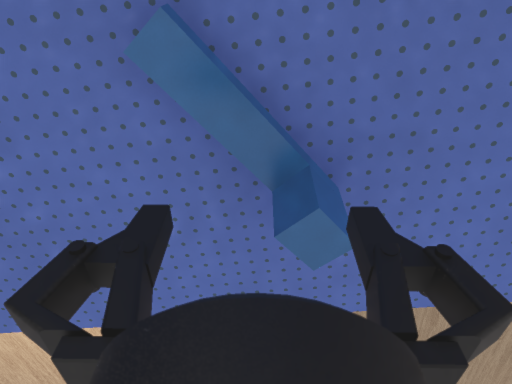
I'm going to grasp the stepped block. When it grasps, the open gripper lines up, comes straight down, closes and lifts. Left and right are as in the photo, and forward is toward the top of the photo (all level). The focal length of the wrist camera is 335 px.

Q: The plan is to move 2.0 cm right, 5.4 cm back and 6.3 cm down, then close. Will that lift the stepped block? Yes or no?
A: No

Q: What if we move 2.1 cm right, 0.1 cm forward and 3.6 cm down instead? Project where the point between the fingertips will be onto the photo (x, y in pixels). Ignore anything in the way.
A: [309, 163]

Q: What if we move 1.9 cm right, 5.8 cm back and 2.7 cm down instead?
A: [295, 272]

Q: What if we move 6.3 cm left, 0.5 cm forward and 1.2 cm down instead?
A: [90, 185]

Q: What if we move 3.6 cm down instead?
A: [260, 165]

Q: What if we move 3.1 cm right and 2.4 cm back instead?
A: [339, 267]

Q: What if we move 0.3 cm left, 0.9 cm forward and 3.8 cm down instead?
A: [253, 144]

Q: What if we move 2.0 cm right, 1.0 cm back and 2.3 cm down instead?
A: [307, 201]
